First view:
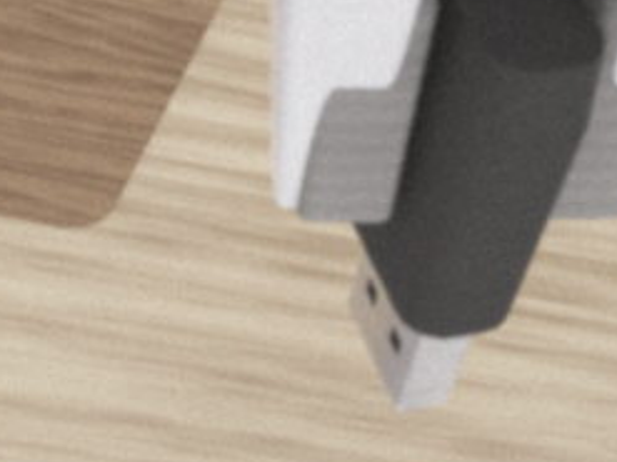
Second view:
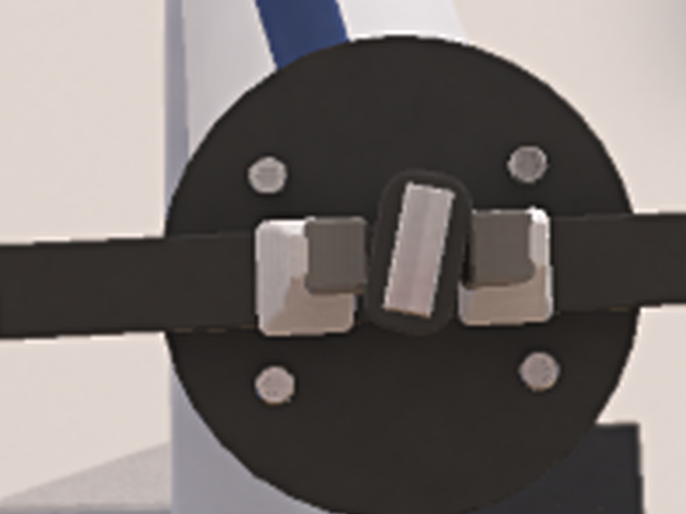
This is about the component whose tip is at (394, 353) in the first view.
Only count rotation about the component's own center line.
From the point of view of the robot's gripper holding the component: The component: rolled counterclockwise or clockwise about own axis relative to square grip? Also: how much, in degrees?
counterclockwise, 13 degrees

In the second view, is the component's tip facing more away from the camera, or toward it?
toward
